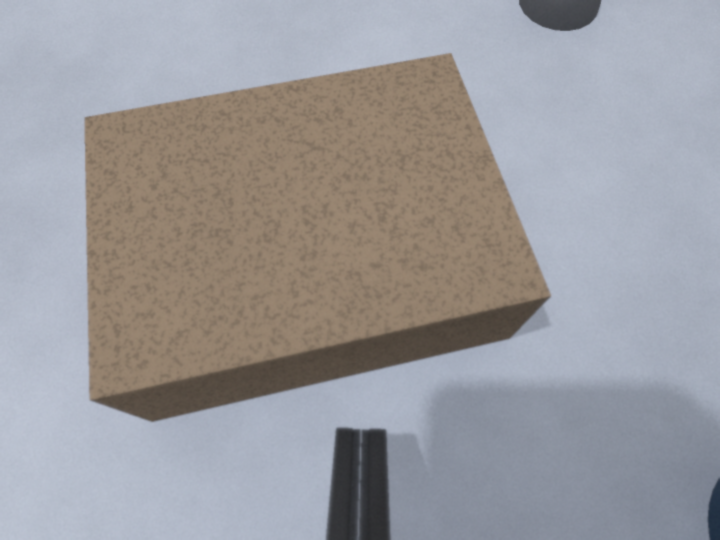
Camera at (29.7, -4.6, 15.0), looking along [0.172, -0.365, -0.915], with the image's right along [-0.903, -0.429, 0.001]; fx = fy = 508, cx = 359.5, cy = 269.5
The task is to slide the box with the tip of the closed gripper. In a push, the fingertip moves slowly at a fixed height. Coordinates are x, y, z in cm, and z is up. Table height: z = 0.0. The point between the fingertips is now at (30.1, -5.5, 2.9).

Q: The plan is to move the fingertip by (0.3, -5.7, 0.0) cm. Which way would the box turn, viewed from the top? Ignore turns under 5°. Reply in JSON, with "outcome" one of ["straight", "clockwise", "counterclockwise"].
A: {"outcome": "counterclockwise"}
